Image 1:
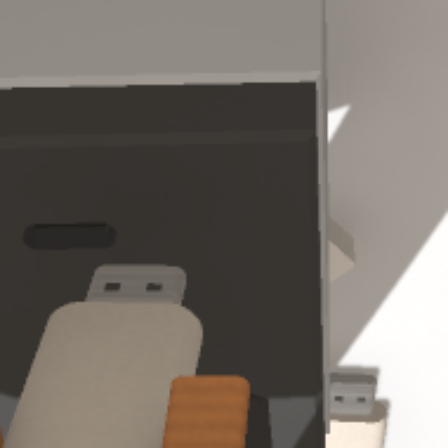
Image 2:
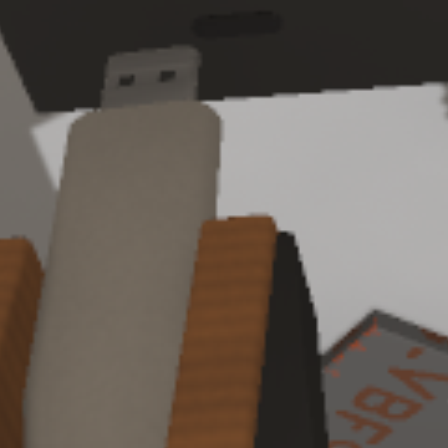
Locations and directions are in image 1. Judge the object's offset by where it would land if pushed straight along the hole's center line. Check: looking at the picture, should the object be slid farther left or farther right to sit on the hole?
Farther left

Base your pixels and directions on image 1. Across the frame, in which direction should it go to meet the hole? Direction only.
left

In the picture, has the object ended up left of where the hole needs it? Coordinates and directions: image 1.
No

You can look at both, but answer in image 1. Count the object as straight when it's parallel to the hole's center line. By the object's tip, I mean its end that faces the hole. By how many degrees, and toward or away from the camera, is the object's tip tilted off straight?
4 degrees, away from the camera.

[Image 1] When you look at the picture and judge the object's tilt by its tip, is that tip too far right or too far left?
The tip is too far right.
